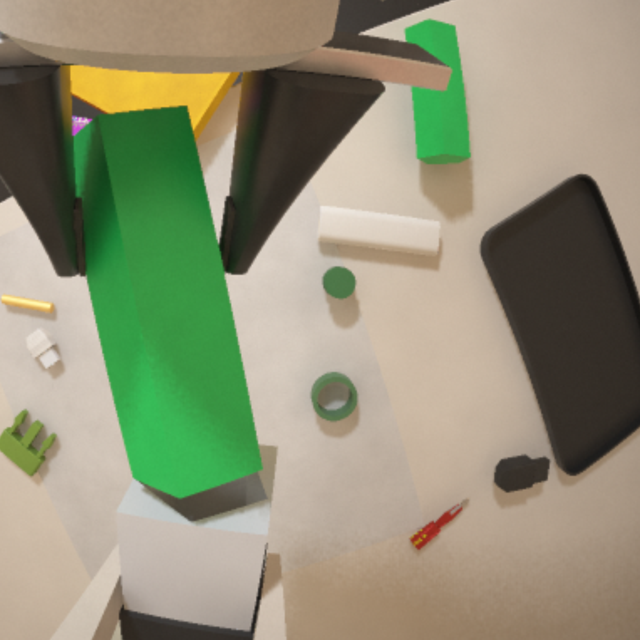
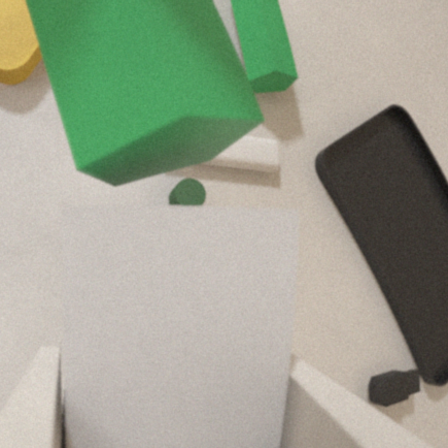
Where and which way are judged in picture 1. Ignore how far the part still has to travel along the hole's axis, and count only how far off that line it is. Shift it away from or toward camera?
Away

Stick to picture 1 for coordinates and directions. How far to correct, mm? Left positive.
-1.3 mm

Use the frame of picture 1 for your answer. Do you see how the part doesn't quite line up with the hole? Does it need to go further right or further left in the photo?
It needs to go further right.

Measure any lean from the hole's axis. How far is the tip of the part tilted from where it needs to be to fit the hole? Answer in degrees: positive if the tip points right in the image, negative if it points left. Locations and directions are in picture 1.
+14°

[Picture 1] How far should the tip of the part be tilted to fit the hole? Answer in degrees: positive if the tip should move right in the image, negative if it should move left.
-14°

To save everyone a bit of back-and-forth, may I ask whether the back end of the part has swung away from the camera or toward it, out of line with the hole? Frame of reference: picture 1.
Away

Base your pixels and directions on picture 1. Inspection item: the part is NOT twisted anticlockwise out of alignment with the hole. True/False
True

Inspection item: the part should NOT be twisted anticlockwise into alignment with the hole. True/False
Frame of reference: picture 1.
False

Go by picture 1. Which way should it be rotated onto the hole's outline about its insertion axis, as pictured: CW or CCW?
CCW
